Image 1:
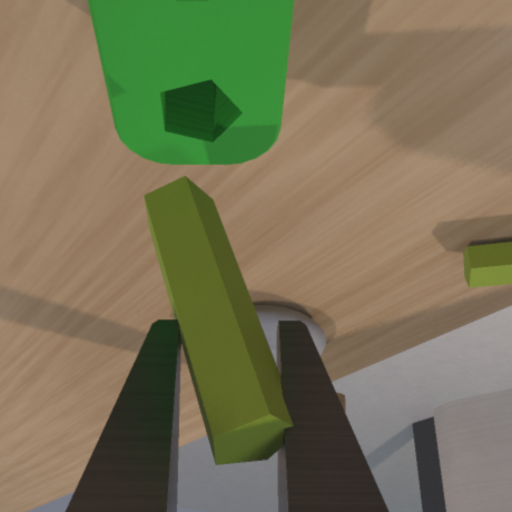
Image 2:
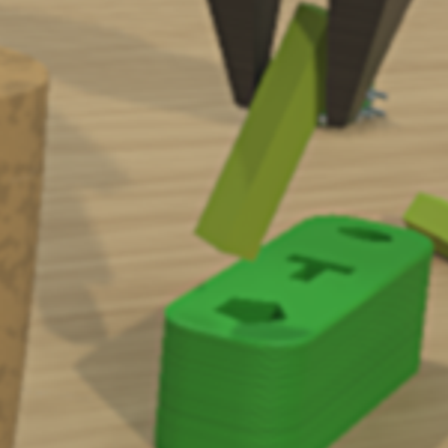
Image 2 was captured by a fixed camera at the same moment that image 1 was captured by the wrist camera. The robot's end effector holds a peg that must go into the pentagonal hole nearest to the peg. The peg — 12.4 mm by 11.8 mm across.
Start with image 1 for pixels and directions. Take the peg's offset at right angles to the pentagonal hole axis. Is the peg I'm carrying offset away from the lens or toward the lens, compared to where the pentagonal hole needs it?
It's offset away from the lens.

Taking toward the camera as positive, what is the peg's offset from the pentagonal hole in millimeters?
-7.6 mm

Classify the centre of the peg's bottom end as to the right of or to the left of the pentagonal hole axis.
left

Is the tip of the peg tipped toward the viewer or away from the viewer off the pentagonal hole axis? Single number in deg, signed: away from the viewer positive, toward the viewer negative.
13

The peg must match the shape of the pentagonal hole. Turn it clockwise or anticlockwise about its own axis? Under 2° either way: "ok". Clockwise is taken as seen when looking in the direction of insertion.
ok
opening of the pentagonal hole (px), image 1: (198, 112)
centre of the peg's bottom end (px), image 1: (176, 206)
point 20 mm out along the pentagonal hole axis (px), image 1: (194, 208)
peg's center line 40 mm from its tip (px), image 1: (238, 396)
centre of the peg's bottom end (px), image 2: (224, 245)
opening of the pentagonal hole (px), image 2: (251, 310)
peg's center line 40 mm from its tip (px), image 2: (314, 50)
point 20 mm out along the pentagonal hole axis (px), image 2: (261, 210)
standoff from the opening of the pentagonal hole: 14.3 mm
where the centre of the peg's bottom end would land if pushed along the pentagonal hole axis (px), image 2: (217, 317)
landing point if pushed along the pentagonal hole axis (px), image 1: (179, 142)

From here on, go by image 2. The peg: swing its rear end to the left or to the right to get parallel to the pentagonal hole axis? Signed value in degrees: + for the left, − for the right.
19

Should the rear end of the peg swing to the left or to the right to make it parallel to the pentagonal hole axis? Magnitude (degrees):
left, 19°
